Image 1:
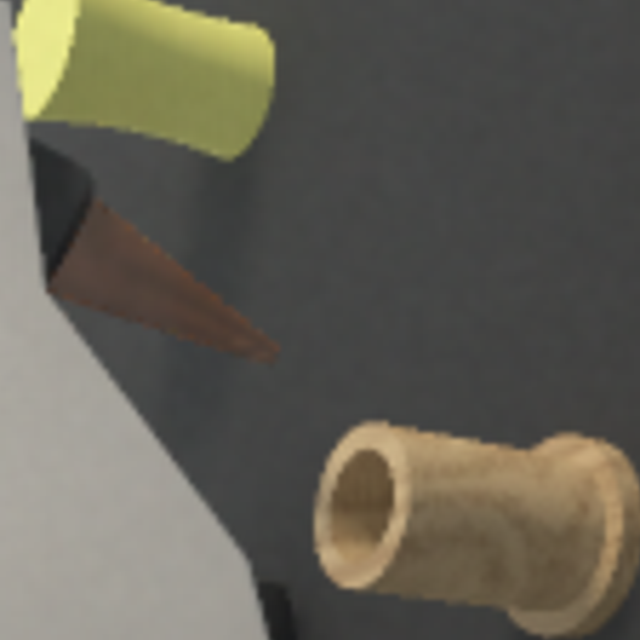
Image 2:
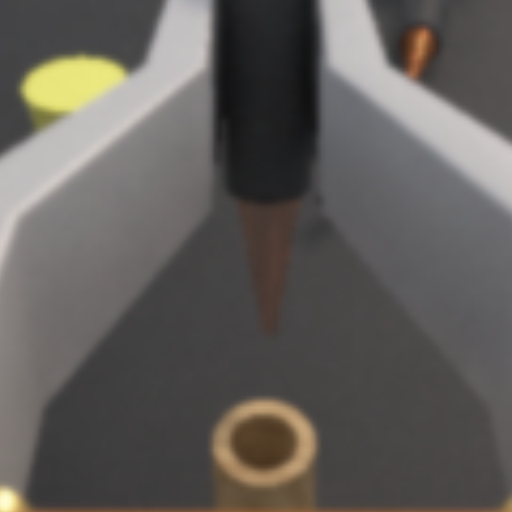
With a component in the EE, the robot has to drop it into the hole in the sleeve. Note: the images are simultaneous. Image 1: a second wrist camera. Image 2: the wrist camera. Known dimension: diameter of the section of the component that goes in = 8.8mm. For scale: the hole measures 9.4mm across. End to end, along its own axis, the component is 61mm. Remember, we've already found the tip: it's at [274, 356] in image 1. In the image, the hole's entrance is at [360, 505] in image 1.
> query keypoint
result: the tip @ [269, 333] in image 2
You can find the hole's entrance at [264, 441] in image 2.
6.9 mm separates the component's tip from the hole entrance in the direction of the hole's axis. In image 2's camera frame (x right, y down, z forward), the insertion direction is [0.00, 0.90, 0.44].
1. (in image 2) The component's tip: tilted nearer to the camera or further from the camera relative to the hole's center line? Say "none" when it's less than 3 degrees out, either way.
nearer
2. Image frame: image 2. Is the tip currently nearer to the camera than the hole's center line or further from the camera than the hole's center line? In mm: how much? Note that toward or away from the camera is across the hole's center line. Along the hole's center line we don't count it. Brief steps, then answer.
Image 2: tip at [269, 333], hole at [264, 441]
Image 1: tip at [274, 356], hole at [360, 505]
Let g be the gap along the axis, d the offset away from image 2's camera, and s the offset to the right in image 2
s ≈ 0.8 mm
In image 2 it looks 13.9 mm out along the axis: 0.65 g + 0.76 d = 13.9
In image 1 it looks -10.9 mm across the axis (down is positive): -0.84 d - 0.54 s = -10.9
Solving: g = 6.8 mm, d = 12.5 mm
Answer: further, 12.5 mm
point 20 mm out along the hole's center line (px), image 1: [145, 469]
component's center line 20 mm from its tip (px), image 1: [64, 242]
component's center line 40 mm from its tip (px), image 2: [266, 51]
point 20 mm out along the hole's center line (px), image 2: [263, 327]
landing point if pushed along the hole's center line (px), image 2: [269, 369]
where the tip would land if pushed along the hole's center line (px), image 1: [342, 370]
